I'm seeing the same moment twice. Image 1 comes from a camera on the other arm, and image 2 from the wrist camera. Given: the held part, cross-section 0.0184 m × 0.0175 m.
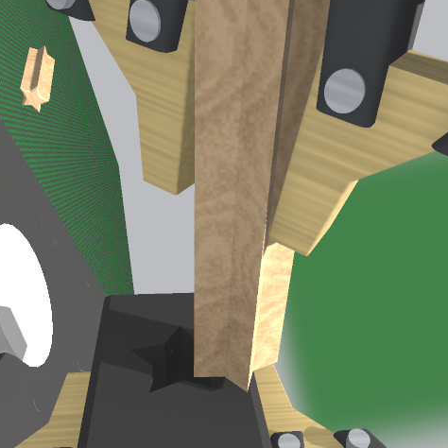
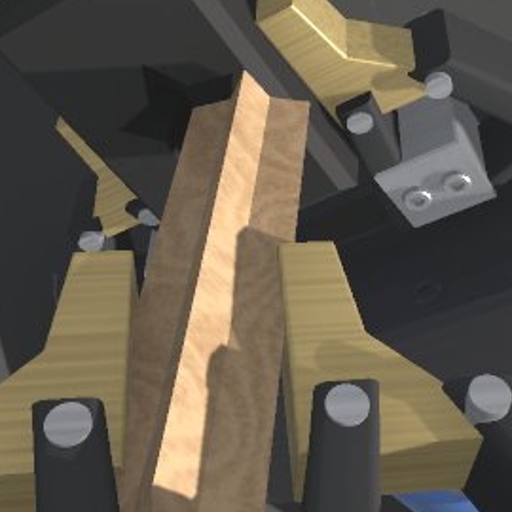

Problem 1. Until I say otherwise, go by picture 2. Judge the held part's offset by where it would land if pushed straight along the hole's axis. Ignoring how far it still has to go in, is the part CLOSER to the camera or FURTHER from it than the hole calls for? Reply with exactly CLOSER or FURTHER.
CLOSER

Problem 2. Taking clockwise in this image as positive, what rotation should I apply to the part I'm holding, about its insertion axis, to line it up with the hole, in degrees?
-26°

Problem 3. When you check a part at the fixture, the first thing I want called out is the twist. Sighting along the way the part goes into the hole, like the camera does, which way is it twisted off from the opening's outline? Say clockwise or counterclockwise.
clockwise

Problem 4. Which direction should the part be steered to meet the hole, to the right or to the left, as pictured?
It should be steered to the left.

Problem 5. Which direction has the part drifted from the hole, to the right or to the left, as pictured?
It has drifted to the right.

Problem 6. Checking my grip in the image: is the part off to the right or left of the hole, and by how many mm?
Right, 10.2 mm
